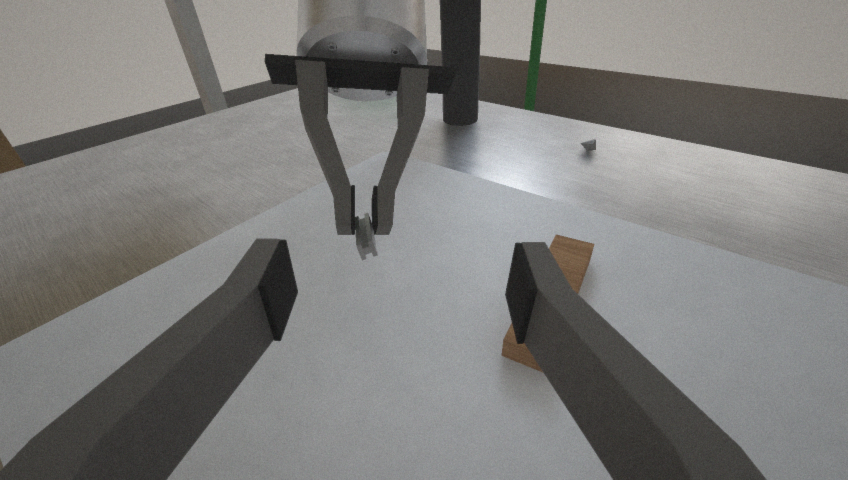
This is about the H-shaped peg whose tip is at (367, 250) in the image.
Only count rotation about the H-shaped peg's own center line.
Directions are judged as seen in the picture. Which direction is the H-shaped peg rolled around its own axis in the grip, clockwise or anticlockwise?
Anticlockwise

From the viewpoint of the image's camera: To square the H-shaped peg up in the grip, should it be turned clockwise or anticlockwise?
Clockwise

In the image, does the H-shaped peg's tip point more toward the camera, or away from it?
Toward
